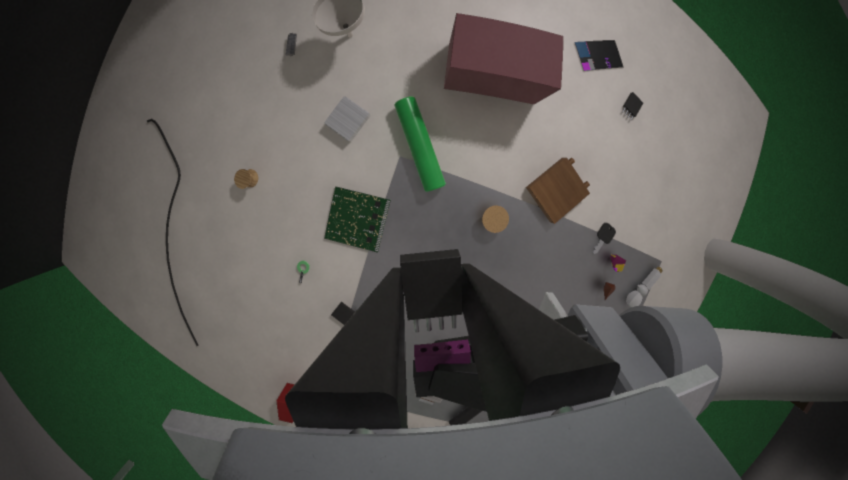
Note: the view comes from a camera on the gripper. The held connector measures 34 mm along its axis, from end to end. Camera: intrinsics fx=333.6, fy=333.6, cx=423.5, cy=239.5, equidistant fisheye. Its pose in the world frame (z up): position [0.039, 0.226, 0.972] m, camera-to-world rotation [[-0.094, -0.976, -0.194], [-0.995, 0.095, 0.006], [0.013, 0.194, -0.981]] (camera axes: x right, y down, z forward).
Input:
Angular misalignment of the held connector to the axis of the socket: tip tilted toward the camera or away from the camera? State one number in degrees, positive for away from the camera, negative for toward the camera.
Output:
1
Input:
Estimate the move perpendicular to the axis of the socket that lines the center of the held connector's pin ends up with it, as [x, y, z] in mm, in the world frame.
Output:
[-0.6, -1.9, 2.7]
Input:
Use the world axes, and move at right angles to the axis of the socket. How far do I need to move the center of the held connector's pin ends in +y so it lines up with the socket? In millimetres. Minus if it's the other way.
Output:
-2
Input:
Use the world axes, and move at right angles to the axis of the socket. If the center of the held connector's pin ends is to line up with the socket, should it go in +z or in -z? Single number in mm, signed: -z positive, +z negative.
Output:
-3
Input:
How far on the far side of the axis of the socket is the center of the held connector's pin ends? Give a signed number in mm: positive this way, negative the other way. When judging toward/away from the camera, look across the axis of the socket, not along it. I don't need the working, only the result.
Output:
3
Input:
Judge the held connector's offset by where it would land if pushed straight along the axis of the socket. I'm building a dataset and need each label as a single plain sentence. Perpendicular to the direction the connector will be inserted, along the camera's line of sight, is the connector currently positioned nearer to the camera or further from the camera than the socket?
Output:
It is positioned further from the camera.
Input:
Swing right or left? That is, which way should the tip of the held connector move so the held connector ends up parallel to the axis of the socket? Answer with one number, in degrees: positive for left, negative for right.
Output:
0
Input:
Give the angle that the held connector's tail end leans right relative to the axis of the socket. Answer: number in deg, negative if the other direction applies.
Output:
0
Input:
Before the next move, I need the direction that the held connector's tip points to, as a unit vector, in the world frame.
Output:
[-0.97, 0.01, -0.25]
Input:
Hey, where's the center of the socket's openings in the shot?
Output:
(441, 347)
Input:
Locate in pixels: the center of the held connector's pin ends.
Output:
(435, 329)
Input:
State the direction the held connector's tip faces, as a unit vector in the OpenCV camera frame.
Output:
[0.08, 0.90, 0.43]
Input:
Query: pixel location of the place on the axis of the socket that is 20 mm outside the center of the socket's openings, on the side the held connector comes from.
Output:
(439, 309)
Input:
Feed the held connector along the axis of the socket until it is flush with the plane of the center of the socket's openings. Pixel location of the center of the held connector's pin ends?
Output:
(436, 343)
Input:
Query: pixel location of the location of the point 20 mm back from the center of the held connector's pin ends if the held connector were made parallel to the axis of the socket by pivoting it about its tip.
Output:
(432, 288)
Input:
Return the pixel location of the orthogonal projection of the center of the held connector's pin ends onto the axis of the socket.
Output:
(440, 333)
